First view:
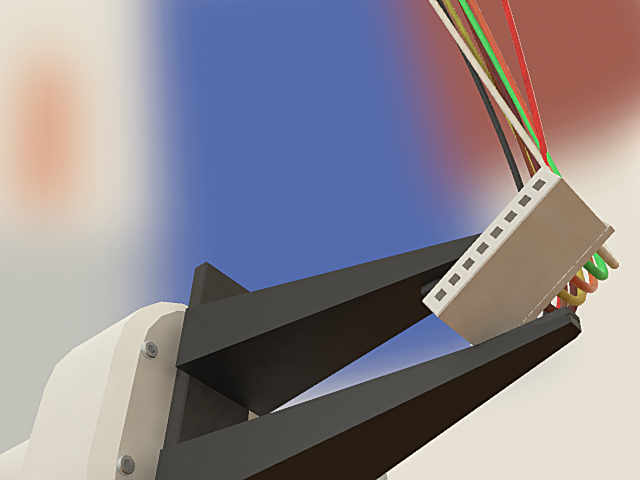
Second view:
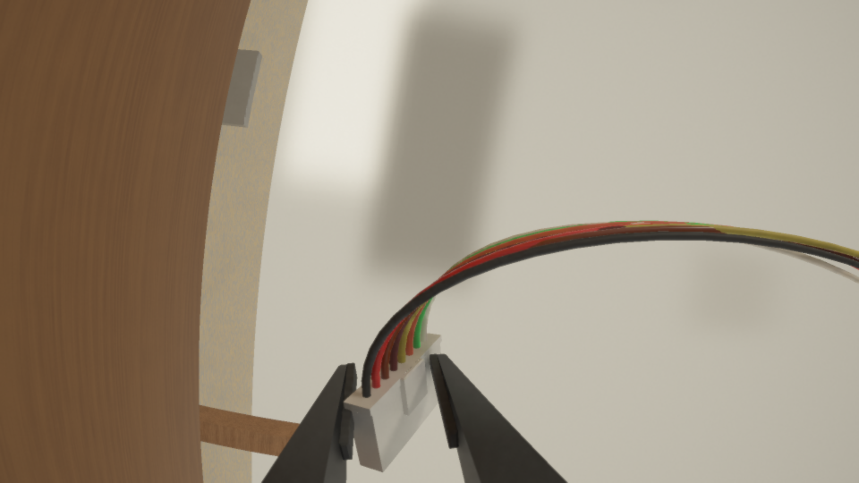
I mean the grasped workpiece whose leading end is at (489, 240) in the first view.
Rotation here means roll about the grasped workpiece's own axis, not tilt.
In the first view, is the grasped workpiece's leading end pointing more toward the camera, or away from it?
Toward

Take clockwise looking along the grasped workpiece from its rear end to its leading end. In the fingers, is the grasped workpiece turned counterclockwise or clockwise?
Clockwise

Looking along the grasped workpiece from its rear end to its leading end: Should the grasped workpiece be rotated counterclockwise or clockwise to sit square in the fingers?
Counterclockwise
